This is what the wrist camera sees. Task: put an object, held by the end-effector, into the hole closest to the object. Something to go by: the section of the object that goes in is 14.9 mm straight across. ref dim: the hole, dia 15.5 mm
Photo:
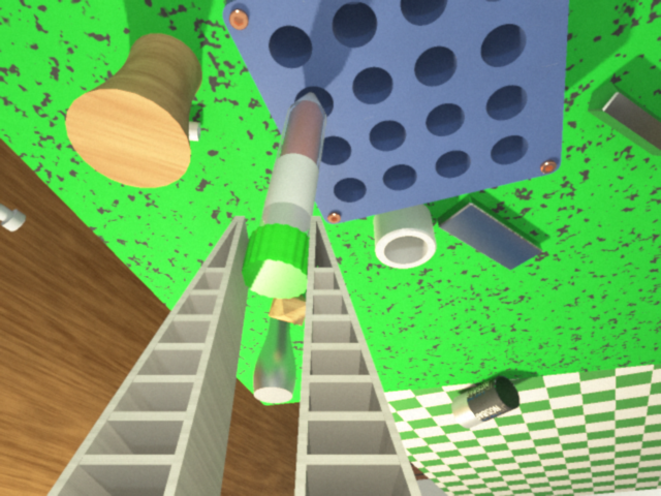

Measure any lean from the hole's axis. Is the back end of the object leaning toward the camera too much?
No
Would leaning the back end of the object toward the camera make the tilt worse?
No
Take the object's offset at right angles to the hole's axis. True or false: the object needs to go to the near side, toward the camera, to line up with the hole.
False
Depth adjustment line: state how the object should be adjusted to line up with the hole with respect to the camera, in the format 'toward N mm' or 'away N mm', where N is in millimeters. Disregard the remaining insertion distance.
away 3.4 mm
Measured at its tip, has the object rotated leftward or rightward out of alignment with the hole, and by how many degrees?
Rightward, 4°
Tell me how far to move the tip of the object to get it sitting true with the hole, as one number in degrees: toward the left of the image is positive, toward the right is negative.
4°
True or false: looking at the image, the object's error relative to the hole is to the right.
False
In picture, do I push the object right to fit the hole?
Yes
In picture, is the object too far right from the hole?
No
